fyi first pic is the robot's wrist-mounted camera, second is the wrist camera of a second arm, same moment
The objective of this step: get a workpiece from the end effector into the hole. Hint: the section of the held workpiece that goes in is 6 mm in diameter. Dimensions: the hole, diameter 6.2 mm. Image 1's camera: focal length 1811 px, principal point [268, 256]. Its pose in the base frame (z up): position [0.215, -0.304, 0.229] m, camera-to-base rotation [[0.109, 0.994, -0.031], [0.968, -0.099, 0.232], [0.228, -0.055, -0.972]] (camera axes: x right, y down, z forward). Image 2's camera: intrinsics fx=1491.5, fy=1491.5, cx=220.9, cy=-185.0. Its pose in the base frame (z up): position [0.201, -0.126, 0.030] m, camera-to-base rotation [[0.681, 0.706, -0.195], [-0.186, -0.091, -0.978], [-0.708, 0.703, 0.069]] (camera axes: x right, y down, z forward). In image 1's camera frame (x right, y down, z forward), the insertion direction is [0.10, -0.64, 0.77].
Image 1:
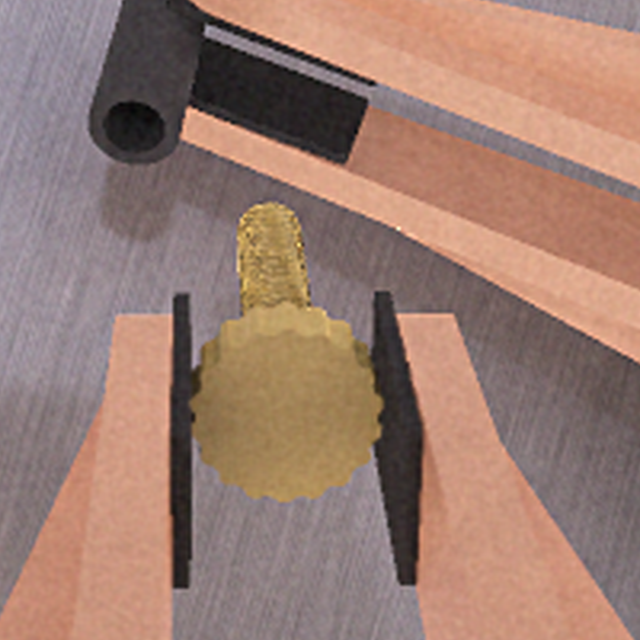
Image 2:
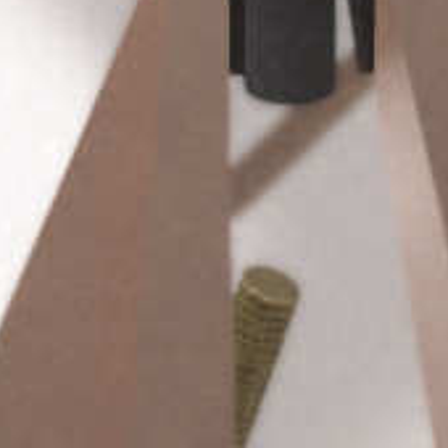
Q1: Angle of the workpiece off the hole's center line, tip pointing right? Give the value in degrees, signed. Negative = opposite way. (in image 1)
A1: -4

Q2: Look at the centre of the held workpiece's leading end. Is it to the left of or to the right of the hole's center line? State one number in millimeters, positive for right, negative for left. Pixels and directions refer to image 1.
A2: 15

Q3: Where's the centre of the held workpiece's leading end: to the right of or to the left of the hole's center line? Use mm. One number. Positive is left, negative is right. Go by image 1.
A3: -15

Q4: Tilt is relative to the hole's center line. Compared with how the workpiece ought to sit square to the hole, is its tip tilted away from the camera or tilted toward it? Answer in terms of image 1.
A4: Away from the camera

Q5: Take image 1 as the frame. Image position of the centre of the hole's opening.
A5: [134, 127]

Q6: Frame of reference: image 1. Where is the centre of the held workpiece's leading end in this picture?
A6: [268, 230]

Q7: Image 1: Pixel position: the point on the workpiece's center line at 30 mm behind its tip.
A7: [282, 375]

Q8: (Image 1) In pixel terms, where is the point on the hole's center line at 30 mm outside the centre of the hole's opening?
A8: [80, 331]

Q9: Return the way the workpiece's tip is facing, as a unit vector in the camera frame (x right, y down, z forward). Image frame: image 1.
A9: [-0.04, -0.38, 0.92]

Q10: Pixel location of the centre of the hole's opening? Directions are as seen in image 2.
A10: [289, 85]

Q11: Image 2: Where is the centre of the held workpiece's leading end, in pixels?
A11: [272, 281]

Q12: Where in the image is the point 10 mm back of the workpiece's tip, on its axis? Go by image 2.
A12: [238, 375]

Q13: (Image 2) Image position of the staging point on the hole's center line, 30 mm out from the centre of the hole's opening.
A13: [290, 352]

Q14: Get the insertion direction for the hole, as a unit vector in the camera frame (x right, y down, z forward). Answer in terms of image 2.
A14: [-0.01, -0.97, -0.25]

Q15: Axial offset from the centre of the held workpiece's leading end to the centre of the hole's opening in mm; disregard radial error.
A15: 13 mm

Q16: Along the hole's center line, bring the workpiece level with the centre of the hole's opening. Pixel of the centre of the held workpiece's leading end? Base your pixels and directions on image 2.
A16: [271, 154]

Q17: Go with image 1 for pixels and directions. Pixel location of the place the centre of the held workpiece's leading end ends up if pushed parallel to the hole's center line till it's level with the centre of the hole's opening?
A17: [281, 149]
